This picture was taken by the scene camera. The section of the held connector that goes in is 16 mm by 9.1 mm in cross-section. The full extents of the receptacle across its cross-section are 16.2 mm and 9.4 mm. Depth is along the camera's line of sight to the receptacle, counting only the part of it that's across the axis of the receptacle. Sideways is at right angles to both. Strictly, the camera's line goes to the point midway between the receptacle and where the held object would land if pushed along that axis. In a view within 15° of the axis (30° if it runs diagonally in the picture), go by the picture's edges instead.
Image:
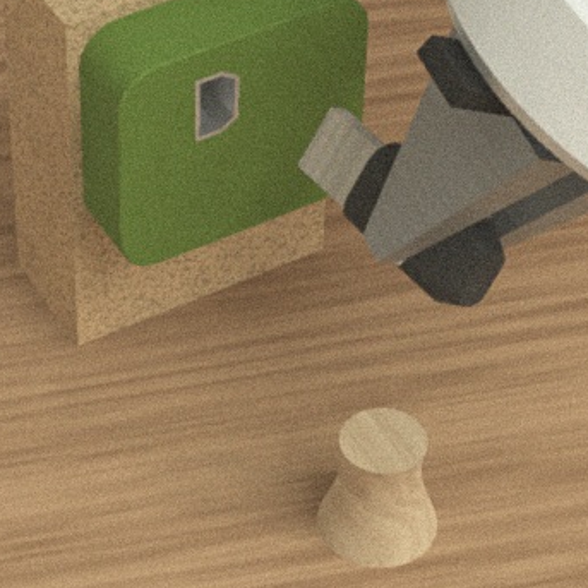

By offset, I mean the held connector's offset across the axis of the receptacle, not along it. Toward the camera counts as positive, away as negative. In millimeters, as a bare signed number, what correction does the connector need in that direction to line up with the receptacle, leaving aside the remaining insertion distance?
9
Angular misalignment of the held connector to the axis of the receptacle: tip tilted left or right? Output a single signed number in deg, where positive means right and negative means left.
-5
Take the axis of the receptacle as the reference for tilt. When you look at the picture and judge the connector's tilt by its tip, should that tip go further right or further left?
The tip should go further right.
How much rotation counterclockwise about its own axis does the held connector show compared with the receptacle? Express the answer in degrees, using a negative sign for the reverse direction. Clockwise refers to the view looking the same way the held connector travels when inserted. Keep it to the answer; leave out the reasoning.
-33
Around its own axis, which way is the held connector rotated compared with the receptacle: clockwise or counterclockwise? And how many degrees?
33 degrees clockwise
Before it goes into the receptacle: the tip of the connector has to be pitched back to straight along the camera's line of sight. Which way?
Away from the lens
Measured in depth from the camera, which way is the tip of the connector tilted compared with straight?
Toward the camera
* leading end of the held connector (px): [326, 137]
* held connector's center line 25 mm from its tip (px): [394, 199]
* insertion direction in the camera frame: [-0.47, -0.60, 0.64]
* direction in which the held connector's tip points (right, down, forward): [-0.56, -0.57, 0.60]
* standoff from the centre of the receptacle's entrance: 22 mm
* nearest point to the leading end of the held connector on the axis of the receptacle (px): [264, 158]
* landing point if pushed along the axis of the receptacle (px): [278, 83]
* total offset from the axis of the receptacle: 16 mm
